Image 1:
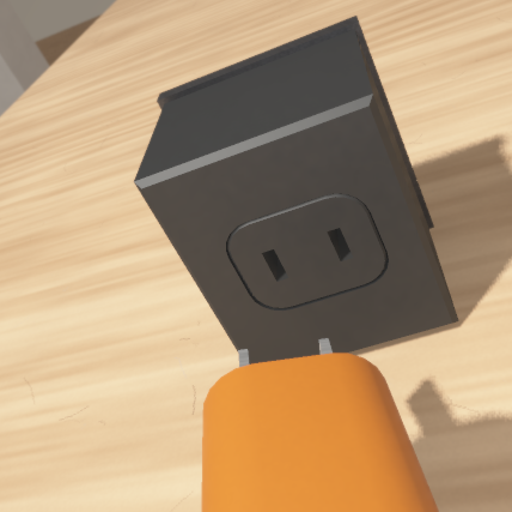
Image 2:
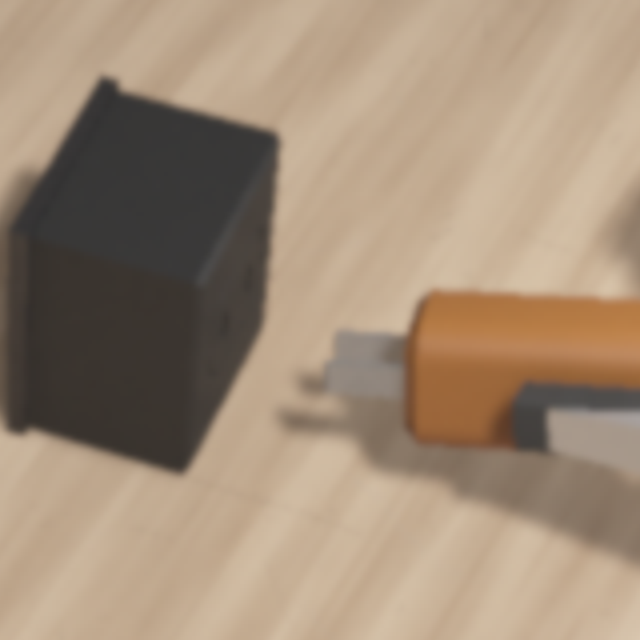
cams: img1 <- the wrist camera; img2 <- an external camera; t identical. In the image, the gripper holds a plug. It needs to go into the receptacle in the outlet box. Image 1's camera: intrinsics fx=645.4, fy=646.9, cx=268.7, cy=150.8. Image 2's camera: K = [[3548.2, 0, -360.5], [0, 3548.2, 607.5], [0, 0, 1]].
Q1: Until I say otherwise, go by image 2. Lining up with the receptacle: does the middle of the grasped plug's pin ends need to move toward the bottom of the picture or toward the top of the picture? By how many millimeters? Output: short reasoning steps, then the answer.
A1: Tip at x=329, y=361, receptacle at x=236, y=302
Gap along the axis ≈ 20.6 mm
Pushed straight in, it lands at x=226, y=331
Its miss has a component of 30.6 px toward the bottom of the picture
Scale that way ≈ 5.29 px/mm
Offset = 30.6 / 5.29 = 5.8 mm
=> 5.8 mm up
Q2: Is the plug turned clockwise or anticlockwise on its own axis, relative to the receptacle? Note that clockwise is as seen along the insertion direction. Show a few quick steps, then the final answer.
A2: Across its tip, its midline runs from x=329, y=346 to x=329, y=376
Matched to the receptacle, that would run from x=328, y=349 to x=330, y=373
So it's rolled about 18° clockwise
=> Clockwise
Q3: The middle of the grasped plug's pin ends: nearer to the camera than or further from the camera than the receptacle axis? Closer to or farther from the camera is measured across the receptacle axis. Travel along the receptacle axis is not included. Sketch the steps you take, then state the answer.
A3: Image 2: tip at x=329, y=361, receptacle at x=236, y=302
Image 1: tip at x=284, y=359, receptacle at x=307, y=255
Let g be the gap along the axis, d the offset away from image 2's camera, and s the offset downward in image 2
s ≈ 5.8 mm
In image 2 it looks 19.8 mm out along the axis: 0.98 g + 0.2 d = 19.8
In image 1 it looks -4.3 mm across the axis (right is positive): 0.89 d - 0.46 s = -4.3
Solving: g = 20.6 mm, d = -1.8 mm
=> Nearer
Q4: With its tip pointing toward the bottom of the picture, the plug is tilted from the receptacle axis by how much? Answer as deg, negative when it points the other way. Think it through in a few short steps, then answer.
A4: Tip at x=329, y=361
50 mm back along its center line: x=602, y=376
If it were straight, that would be at x=590, y=437
The difference has a component of 61.2 px toward the top of the picture
At about 5.49 px/mm, that's 61.2 / 5.49 = 11.1 mm
Its rear end leans asin(11.1 / 50) = 13° that way, so its tip points toward the bottom of the picture
=> 13
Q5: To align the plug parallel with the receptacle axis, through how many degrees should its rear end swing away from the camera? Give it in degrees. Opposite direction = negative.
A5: -1
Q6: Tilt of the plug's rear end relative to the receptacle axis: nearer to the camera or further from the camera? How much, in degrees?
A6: 1° further
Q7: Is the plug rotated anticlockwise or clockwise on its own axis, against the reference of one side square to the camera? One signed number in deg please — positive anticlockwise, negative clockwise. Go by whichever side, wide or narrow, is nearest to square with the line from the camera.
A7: 27
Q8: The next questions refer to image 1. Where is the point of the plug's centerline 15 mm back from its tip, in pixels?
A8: x=297, y=427
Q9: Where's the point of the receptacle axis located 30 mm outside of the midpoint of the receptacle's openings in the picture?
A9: x=313, y=388
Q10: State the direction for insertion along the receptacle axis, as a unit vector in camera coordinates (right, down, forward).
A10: [0.02, -0.49, 0.87]
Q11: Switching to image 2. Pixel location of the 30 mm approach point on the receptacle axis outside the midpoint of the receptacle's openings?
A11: x=388, y=346
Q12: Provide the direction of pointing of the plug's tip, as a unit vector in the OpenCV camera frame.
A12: [-0.94, -0.08, 0.33]
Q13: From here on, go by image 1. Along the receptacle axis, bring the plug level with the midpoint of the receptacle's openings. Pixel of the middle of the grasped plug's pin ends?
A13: x=285, y=274
